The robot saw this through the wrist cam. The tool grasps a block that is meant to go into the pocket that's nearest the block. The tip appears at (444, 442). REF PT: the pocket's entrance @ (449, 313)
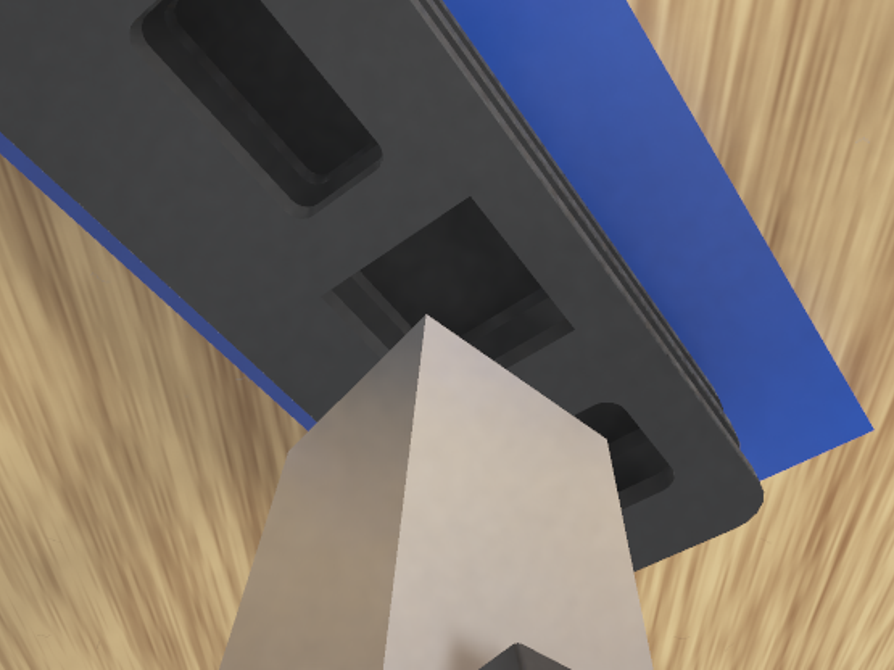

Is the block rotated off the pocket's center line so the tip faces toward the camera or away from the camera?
toward
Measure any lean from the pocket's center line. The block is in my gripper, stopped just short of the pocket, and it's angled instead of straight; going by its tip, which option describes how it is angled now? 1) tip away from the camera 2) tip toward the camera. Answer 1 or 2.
2
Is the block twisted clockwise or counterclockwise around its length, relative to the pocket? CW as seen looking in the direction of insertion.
counterclockwise
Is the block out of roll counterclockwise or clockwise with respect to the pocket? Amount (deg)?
counterclockwise, 14°
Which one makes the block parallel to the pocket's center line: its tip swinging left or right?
left
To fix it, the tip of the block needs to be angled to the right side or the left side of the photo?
It needs to be angled to the left side.
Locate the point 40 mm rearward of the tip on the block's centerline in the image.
(430, 648)
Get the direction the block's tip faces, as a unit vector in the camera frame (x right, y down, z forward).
[0.05, -0.53, 0.84]
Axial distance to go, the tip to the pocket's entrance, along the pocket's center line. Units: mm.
43.5 mm
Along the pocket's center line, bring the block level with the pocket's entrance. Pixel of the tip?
(447, 314)
